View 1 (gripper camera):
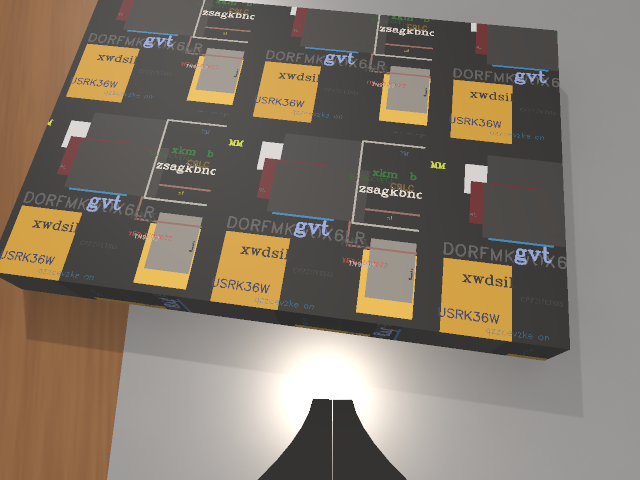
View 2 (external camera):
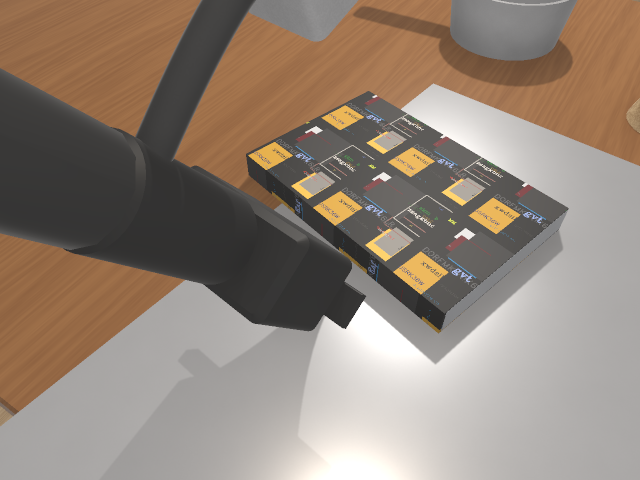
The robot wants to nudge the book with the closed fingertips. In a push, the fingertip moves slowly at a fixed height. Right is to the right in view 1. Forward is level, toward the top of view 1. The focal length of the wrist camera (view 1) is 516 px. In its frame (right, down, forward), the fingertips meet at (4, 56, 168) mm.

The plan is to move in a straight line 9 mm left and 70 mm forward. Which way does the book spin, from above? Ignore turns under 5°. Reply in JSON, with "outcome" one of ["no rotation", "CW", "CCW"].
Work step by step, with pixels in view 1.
The push goes from (332, 413) to (307, 217).
In view 1, it goes mostly up.
The center of mass is at (299, 155).
The push's line passes through the center of mass.
Pushing up, through the center of mass, slides it with almost no turn.
Answer: {"outcome": "no rotation"}
